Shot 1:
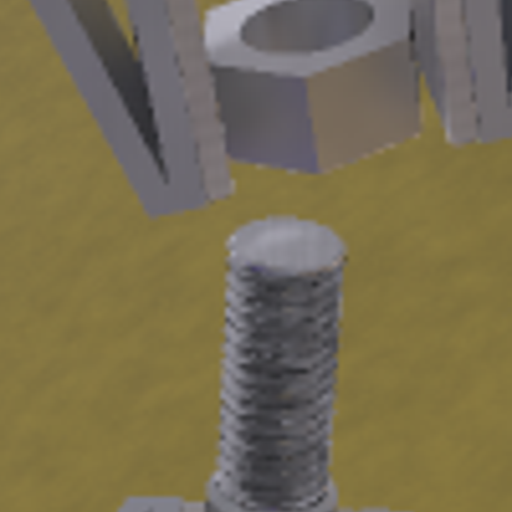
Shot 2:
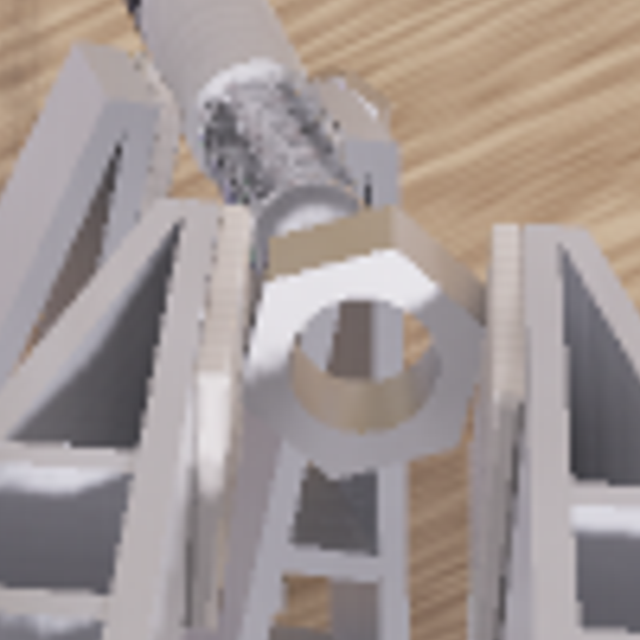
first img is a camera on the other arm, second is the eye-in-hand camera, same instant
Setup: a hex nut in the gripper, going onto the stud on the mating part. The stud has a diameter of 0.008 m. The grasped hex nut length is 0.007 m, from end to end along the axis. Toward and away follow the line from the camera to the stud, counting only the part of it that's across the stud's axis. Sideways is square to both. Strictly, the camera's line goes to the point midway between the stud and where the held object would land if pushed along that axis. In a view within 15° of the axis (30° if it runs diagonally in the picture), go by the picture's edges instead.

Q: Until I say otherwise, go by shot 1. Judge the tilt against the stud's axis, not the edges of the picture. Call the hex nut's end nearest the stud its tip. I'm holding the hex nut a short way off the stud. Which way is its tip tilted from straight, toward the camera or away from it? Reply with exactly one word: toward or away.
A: away

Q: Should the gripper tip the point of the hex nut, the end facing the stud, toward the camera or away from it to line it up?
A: Toward the camera

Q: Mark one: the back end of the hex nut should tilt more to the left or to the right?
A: right

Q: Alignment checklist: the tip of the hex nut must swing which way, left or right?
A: left

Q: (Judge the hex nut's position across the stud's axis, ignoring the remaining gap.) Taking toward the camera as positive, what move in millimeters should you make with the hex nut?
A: -0.9 mm

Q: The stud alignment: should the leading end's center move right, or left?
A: left

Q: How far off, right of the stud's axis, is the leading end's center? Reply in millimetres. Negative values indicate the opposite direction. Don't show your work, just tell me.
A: 1.7
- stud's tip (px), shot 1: (287, 242)
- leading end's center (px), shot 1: (321, 122)
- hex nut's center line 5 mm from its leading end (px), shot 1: (310, 50)
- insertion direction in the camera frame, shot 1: [-0.05, 0.81, 0.58]
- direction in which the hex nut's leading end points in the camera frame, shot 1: [0.15, 0.77, 0.62]
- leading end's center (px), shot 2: (363, 316)
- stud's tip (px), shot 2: (310, 239)
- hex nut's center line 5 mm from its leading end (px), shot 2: (362, 352)
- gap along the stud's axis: 9.0 mm
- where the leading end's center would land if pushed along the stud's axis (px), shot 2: (334, 256)
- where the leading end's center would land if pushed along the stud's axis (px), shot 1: (312, 250)

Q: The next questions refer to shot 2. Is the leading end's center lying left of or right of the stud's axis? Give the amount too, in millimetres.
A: 0.8 mm right
